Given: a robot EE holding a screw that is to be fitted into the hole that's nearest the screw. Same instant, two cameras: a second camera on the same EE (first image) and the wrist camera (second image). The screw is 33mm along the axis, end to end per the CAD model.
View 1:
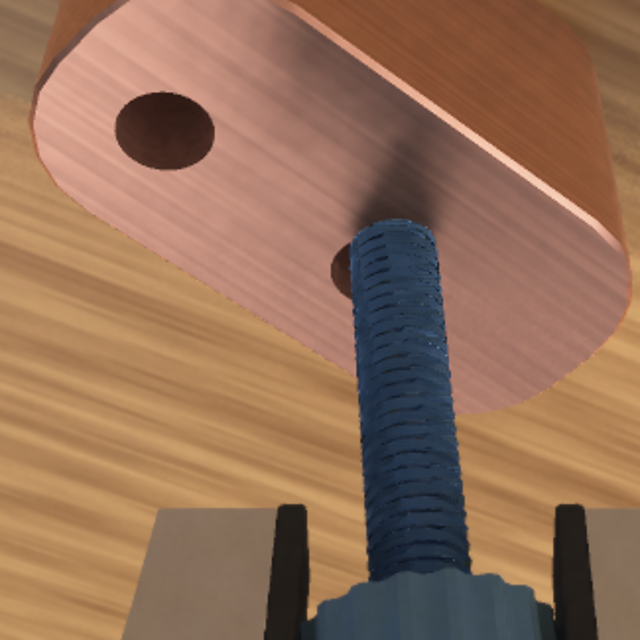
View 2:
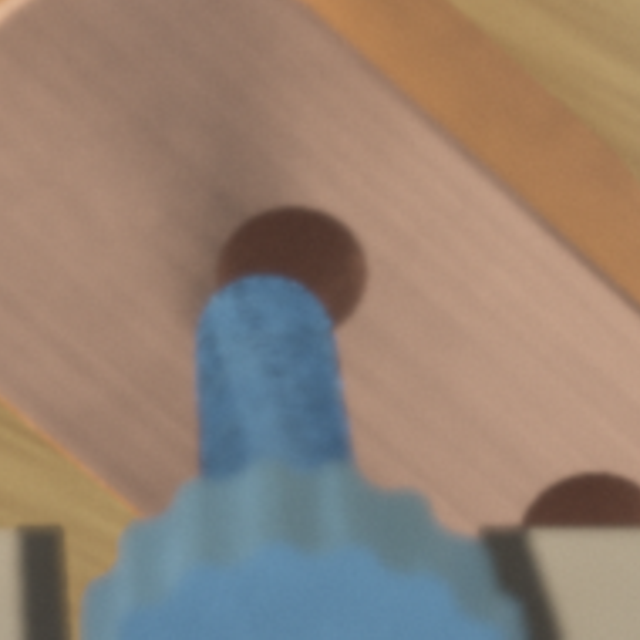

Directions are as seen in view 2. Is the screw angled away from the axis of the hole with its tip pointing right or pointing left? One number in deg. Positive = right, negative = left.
2
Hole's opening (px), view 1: [377, 271]
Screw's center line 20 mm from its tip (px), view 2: [287, 564]
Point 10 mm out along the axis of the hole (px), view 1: [376, 382]
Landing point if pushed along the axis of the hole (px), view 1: [392, 240]
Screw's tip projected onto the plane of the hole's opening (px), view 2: [263, 334]
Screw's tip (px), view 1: [393, 245]
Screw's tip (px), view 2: [264, 340]
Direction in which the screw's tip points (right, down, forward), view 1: [-0.08, -0.63, 0.77]
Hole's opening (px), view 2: [291, 274]
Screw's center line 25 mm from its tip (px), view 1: [422, 598]
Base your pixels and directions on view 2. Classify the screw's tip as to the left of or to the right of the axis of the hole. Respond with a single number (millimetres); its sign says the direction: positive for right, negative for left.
-2
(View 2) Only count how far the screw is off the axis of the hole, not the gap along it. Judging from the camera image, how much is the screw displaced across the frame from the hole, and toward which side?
2 mm toward the left
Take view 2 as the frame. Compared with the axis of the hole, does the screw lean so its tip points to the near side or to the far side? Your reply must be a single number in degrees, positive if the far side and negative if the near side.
8
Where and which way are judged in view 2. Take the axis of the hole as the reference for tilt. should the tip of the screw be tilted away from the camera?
no
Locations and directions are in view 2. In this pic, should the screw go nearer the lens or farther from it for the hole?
Nearer
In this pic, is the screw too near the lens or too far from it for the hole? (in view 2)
Too far
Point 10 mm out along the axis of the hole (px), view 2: [319, 401]
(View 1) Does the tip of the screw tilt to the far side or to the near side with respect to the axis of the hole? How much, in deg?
Near side, 8°
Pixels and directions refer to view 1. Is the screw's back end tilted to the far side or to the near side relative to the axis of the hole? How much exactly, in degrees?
Far side, 8°
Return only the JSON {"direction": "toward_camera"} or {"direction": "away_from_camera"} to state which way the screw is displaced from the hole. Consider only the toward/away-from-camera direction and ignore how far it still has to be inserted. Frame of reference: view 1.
{"direction": "toward_camera"}
